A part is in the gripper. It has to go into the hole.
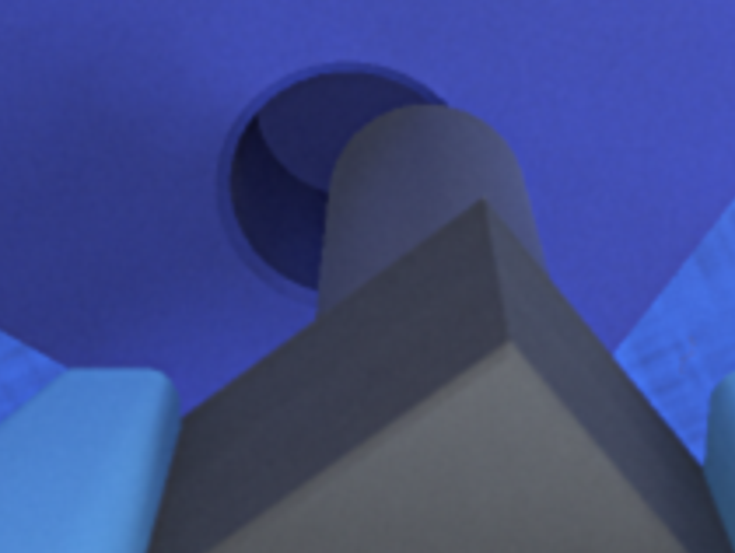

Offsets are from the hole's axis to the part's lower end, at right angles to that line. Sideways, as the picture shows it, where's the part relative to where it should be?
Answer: Too far right
